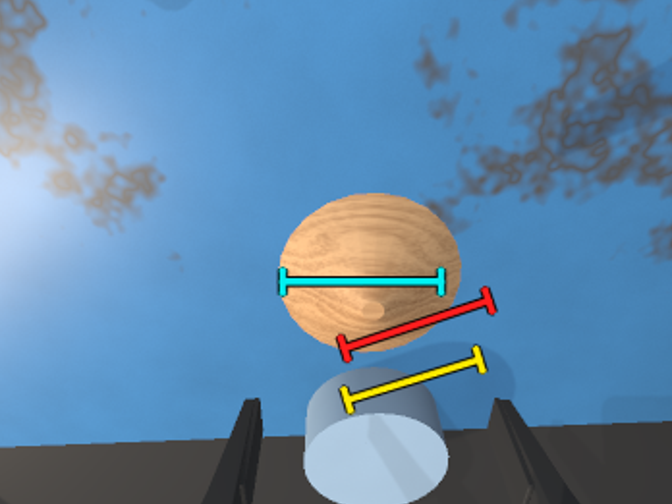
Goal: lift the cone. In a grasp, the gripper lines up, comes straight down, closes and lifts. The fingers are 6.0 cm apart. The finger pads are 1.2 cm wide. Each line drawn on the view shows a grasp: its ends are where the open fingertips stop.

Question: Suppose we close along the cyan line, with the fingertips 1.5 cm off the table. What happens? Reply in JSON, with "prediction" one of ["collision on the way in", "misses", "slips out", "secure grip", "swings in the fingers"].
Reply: {"prediction": "slips out"}
